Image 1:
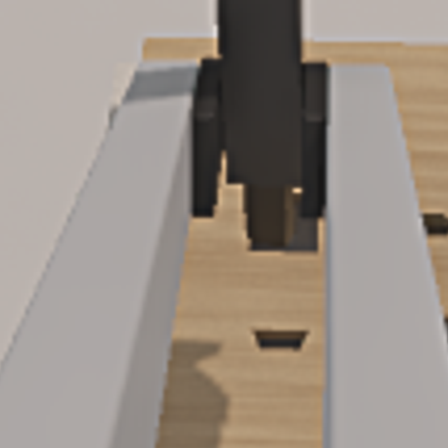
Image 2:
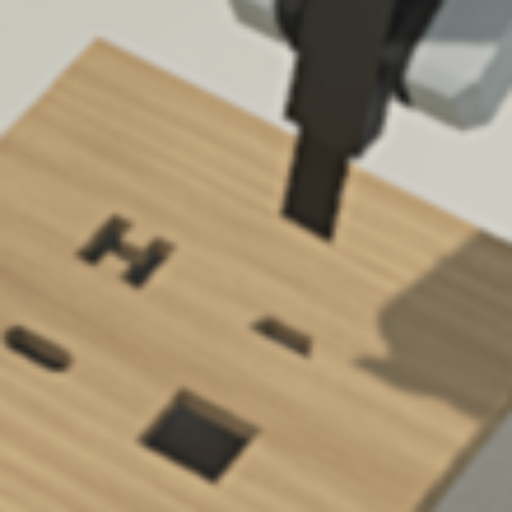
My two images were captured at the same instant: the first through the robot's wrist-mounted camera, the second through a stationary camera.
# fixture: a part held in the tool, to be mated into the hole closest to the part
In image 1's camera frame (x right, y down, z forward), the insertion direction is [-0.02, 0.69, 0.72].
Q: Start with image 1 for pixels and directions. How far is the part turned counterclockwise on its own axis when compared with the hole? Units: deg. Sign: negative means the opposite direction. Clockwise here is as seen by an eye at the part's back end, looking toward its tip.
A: -3
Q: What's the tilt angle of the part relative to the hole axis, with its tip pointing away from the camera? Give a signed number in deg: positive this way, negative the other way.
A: -2
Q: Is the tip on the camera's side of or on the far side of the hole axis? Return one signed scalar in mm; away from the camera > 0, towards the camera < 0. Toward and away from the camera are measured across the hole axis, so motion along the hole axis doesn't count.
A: 2.7
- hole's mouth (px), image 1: (279, 339)
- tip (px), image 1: (268, 239)
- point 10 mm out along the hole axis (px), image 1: (279, 296)
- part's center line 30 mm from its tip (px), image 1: (262, 68)
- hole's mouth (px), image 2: (285, 333)
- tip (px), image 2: (310, 225)
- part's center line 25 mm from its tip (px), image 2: (352, 33)
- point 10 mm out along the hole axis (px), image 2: (300, 260)
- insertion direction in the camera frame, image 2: [-0.03, 0.71, 0.70]
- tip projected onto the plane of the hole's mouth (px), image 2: (282, 356)
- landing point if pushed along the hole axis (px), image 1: (269, 319)
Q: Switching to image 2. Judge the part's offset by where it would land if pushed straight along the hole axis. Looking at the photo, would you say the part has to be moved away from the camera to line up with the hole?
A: Yes
